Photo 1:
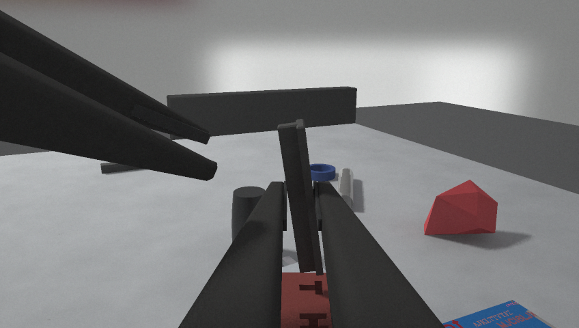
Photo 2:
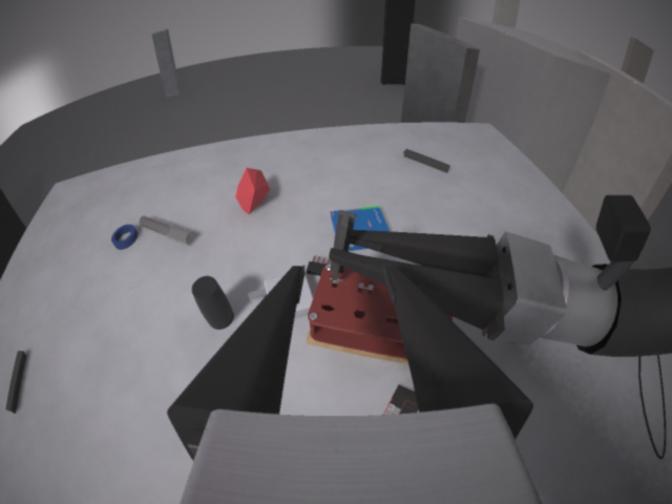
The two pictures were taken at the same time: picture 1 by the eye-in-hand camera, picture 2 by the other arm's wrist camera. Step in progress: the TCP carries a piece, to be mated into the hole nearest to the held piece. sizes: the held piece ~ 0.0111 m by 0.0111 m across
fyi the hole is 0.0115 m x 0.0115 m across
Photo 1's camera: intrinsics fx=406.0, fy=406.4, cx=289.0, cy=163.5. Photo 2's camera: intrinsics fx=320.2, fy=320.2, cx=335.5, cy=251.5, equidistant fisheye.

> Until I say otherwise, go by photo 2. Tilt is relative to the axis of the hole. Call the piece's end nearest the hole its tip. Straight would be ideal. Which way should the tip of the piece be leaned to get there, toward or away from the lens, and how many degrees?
Toward the lens, 9°
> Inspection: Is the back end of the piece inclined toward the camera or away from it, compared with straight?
The back end is inclined 9° toward the camera.
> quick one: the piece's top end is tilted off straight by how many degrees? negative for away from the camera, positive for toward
+9°
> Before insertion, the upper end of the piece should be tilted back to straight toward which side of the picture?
Left
